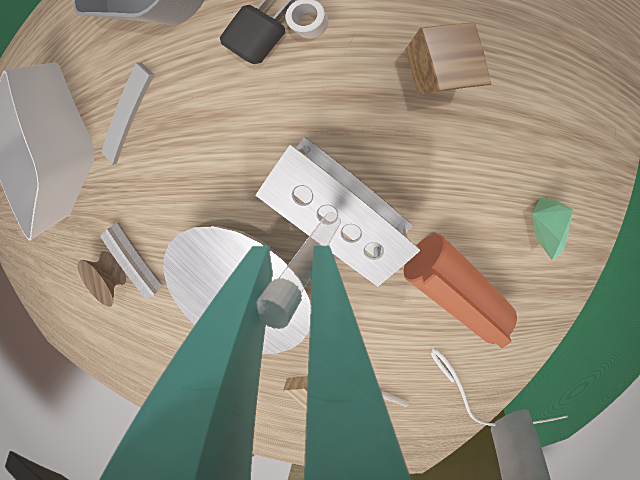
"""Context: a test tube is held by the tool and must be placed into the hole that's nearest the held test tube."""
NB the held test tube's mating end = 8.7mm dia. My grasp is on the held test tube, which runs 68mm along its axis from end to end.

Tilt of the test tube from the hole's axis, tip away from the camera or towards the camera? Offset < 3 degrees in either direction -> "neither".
neither
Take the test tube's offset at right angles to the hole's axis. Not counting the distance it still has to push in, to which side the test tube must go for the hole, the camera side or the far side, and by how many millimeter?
To the far side, 2.9 mm.
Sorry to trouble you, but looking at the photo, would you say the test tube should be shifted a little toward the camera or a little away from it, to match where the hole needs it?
away
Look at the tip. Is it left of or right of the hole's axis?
Right
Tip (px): (332, 219)
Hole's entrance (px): (327, 214)
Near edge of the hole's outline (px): (330, 206)
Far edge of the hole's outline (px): (324, 222)
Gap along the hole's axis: 9.3 mm
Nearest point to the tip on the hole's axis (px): (324, 222)
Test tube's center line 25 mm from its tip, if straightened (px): (324, 245)
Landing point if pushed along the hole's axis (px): (335, 212)
